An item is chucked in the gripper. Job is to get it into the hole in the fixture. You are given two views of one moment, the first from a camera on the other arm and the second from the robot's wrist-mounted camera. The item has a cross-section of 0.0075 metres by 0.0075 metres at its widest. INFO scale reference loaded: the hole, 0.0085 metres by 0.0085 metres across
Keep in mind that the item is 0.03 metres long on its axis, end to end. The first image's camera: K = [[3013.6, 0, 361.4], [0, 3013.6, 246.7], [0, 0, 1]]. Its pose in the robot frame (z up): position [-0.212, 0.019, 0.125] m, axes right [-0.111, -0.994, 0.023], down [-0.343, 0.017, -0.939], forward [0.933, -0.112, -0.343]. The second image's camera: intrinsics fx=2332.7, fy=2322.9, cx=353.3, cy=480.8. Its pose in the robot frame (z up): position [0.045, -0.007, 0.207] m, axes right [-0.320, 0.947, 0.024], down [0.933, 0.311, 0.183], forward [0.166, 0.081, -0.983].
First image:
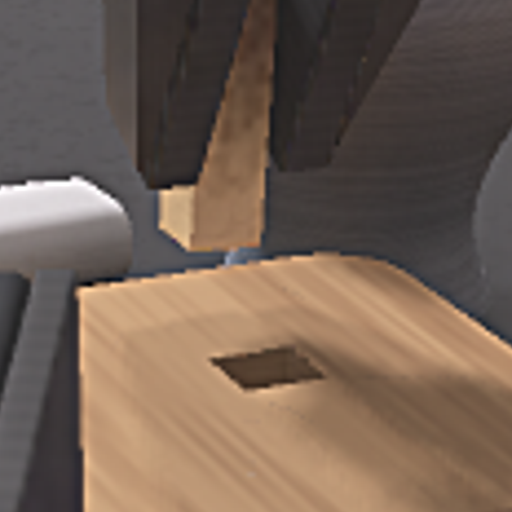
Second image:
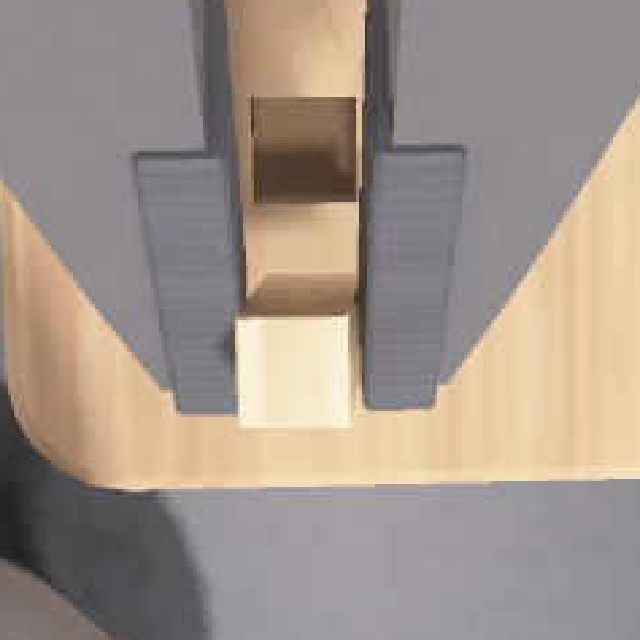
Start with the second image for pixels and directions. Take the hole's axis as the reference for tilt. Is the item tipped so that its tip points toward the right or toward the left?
Its tip points toward the right.
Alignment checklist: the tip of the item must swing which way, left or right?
left
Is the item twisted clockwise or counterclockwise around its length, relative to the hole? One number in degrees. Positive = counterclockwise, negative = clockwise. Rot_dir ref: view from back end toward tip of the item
0
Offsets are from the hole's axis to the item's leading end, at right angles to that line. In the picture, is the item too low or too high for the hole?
It's too low in the picture.
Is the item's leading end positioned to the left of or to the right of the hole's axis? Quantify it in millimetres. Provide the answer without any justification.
1 mm right
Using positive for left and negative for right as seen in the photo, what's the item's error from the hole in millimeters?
-1 mm
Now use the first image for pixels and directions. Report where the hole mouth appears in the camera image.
(268, 368)
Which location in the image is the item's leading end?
(209, 237)
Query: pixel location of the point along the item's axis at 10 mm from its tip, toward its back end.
(216, 140)
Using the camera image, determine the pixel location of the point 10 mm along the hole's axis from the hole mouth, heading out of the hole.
(269, 269)
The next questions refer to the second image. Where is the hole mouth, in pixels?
(304, 150)
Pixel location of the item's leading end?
(315, 321)
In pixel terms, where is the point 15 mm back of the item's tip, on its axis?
(304, 344)
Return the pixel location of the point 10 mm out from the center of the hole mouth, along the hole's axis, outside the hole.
(305, 155)
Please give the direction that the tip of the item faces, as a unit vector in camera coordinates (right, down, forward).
[0.03, -0.18, 0.98]
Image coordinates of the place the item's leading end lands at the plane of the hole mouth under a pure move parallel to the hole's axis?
(314, 308)
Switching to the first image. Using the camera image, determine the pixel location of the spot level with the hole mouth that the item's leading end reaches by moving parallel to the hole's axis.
(209, 322)
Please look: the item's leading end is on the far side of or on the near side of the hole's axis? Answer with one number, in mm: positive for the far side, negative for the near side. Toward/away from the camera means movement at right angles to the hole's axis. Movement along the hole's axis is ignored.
12
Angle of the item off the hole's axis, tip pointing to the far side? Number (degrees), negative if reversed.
-1
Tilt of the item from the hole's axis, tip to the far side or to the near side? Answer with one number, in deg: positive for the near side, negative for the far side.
1
